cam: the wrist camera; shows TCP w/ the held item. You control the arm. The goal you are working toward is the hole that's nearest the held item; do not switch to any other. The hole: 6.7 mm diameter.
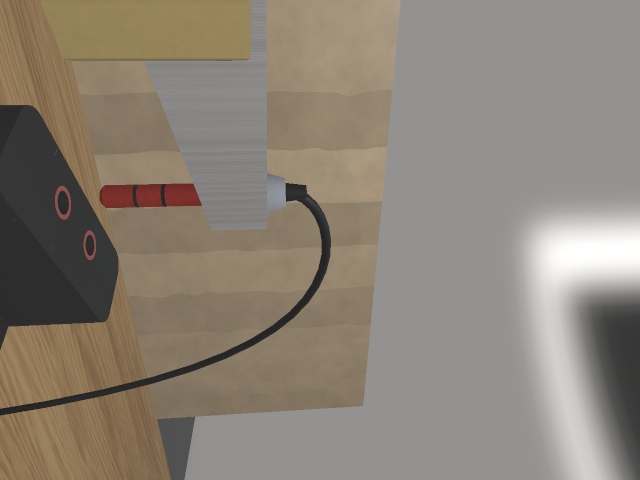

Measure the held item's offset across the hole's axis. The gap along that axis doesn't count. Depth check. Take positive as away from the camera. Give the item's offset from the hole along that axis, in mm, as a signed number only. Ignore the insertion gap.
-1.5
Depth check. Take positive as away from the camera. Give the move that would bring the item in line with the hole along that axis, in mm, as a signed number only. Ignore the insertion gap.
+1.5
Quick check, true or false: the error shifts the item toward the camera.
True
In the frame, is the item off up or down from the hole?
up
